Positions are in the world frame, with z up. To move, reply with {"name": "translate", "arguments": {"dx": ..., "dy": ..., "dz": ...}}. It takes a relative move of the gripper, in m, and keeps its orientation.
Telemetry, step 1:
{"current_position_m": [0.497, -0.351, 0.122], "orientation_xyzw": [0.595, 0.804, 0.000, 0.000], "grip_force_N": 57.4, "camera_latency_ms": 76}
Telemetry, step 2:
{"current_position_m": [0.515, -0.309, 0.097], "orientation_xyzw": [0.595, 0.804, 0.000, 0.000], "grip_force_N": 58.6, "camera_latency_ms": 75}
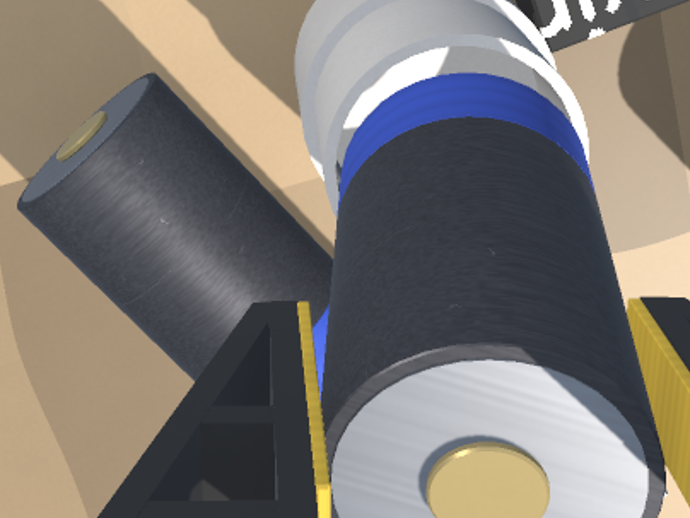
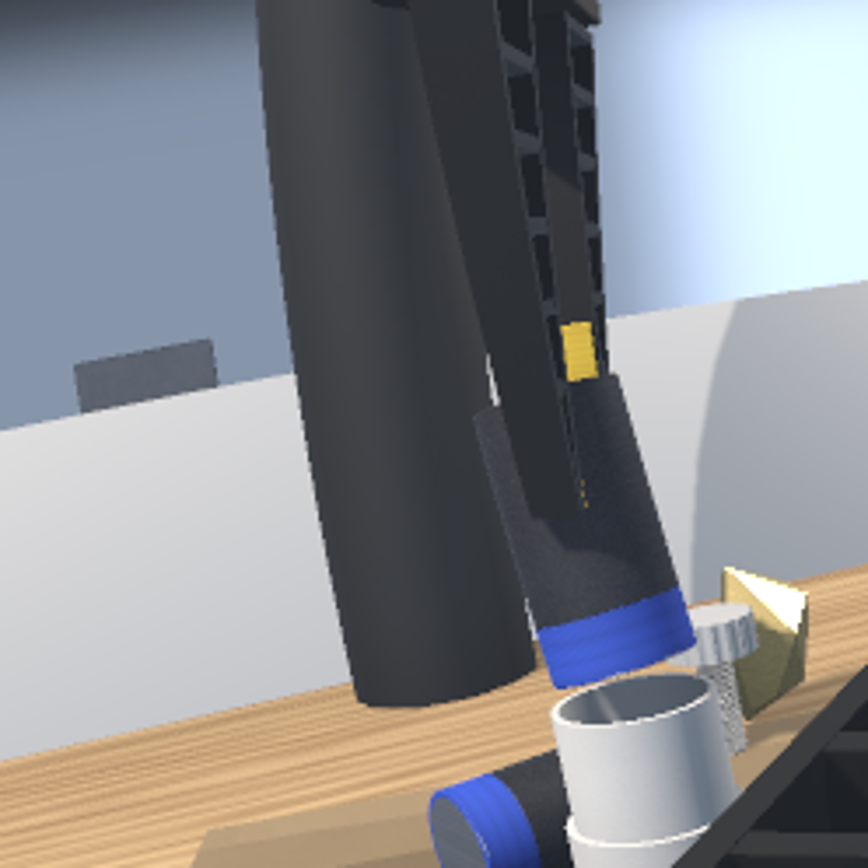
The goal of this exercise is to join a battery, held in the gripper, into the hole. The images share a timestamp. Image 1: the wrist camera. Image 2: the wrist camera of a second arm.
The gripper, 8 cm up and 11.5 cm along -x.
{"name": "translate", "arguments": {"dx": -0.115, "dy": 0.000, "dz": 0.080}}
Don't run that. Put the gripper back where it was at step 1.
{"name": "translate", "arguments": {"dx": -0.018, "dy": -0.042, "dz": 0.025}}
